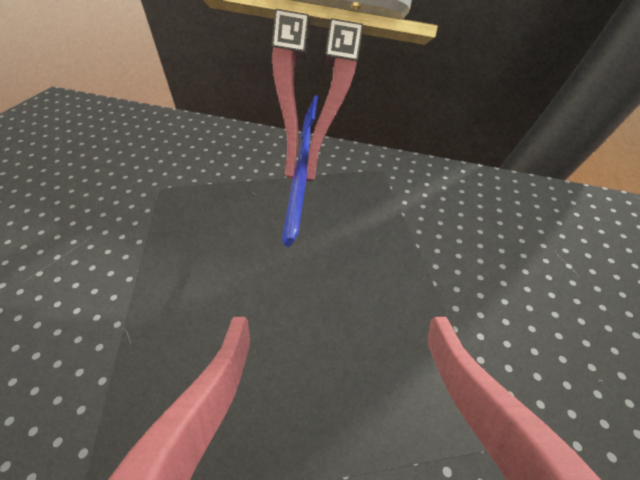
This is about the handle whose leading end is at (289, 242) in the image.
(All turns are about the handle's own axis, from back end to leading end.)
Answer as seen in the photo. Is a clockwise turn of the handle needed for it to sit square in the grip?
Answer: No
